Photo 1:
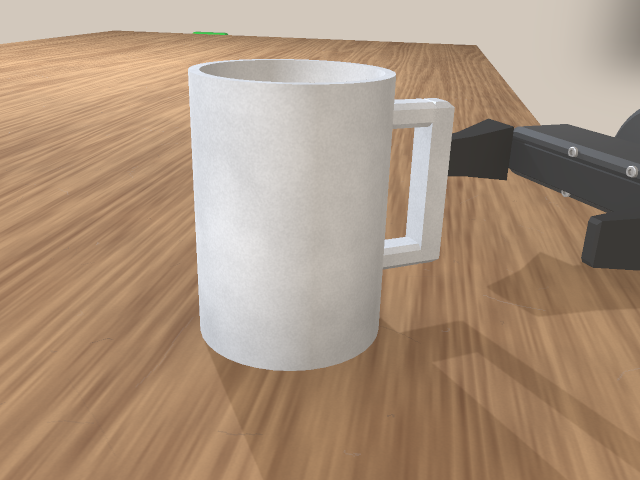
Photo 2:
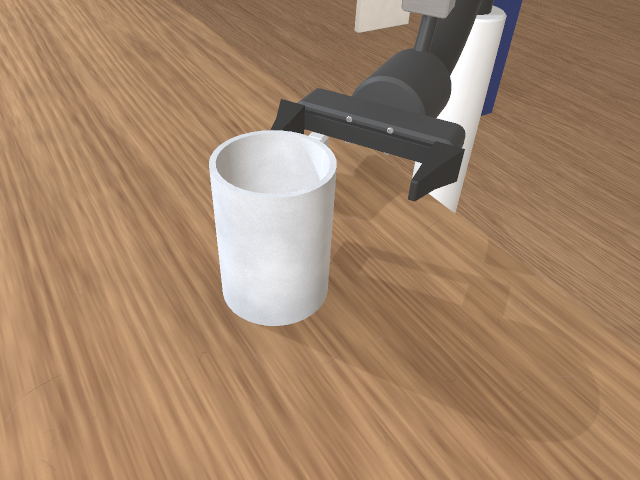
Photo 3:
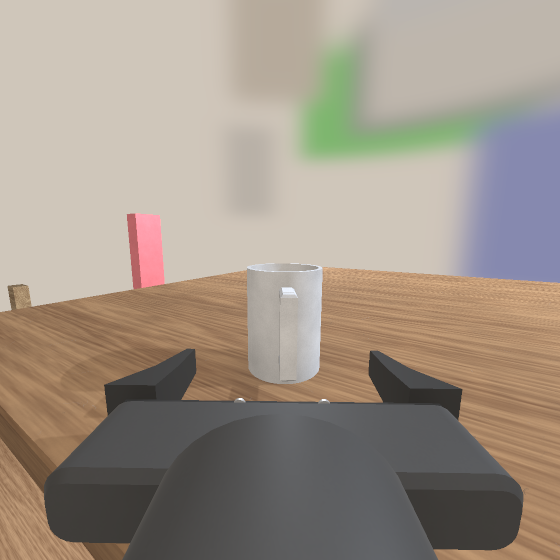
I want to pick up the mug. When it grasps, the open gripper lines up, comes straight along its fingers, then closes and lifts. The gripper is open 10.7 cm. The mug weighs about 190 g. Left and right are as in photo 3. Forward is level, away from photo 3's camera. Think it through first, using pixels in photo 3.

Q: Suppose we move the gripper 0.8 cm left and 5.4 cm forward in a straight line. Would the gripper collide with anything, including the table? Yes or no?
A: Path of the gripper's tip: (282, 361) to (271, 330)
Height above the table: 4.5 cm to 4.5 cm
Nothing is in the way.
Answer: No
